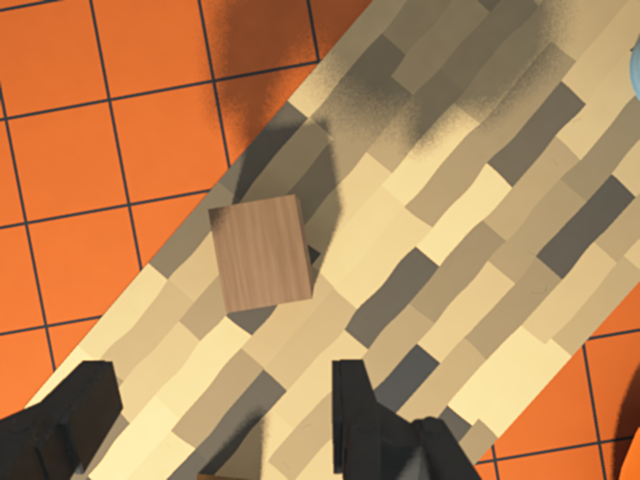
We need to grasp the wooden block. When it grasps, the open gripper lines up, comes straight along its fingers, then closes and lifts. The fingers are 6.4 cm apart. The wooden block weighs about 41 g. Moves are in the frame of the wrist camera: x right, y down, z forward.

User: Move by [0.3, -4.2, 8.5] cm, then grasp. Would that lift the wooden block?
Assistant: Yes
